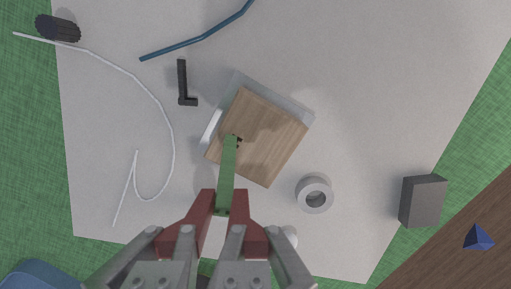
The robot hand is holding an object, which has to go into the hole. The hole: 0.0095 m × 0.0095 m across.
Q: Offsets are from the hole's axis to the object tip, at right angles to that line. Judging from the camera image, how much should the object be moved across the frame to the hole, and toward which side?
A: 4 mm toward the right
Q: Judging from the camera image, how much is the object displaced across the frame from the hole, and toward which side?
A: 4 mm toward the left
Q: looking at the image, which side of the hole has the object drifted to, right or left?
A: left
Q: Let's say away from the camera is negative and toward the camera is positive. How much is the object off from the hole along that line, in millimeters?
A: +2 mm
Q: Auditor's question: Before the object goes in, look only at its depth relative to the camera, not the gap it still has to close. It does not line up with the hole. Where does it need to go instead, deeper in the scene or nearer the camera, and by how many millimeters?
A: Deeper in the scene, 2 mm
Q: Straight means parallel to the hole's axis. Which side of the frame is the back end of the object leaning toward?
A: Right
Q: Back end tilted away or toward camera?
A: away
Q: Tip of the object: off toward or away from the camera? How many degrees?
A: Toward, 17°
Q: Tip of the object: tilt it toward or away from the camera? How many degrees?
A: Away, 17°
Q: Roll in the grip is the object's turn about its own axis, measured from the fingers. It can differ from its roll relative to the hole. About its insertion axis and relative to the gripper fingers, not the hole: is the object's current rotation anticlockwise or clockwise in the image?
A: clockwise
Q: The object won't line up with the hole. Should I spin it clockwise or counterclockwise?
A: Spin it 14° clockwise.
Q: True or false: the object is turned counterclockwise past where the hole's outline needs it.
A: True
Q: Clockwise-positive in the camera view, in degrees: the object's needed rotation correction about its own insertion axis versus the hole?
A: 14°
